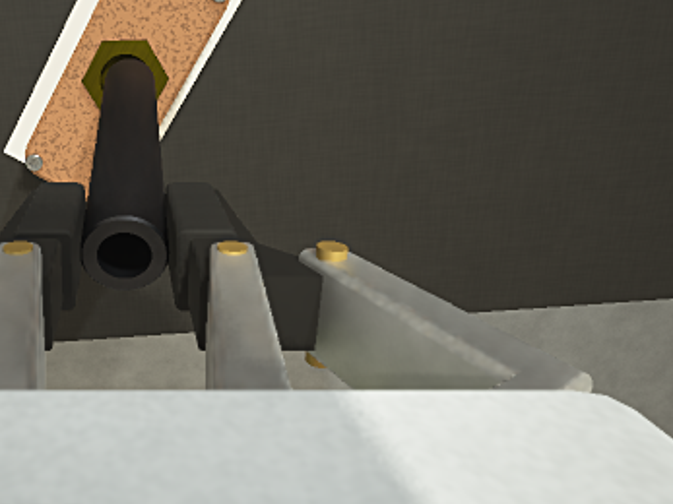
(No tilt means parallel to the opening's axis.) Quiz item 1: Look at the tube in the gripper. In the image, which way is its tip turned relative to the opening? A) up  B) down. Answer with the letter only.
A
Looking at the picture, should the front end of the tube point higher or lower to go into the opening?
lower
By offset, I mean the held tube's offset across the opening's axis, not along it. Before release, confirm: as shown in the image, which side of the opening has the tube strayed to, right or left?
Right
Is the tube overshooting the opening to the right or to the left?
right
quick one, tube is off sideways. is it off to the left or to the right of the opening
to the right
